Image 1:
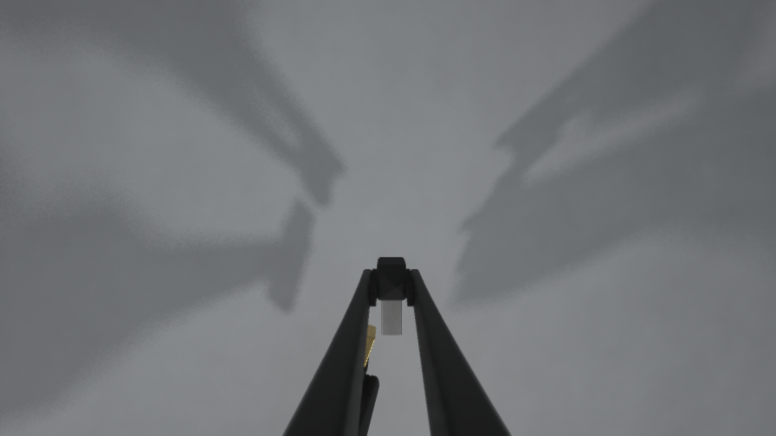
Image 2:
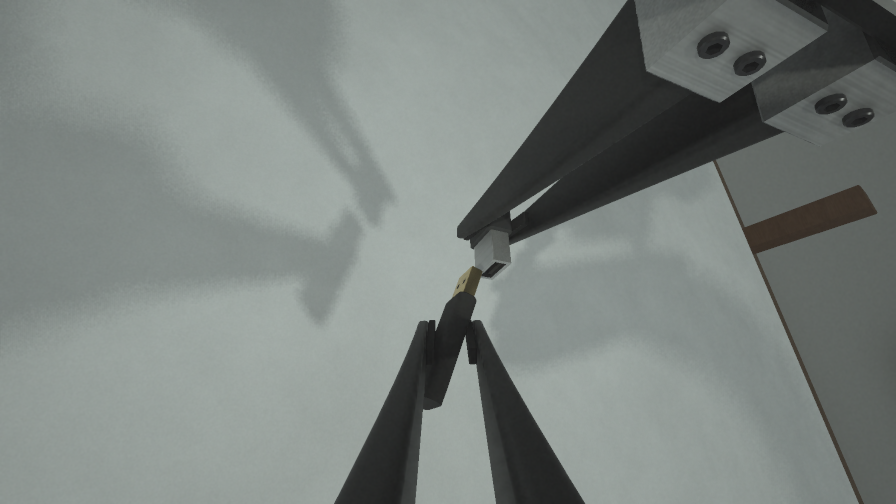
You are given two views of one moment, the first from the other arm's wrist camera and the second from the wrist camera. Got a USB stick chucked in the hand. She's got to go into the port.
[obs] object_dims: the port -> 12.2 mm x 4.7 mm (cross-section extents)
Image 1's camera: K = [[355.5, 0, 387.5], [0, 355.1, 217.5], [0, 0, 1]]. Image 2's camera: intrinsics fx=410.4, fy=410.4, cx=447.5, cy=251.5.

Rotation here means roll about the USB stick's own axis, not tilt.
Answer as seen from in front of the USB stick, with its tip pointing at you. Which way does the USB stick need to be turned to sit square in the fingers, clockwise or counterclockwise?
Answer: Clockwise
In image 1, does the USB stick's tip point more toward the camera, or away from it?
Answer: Toward
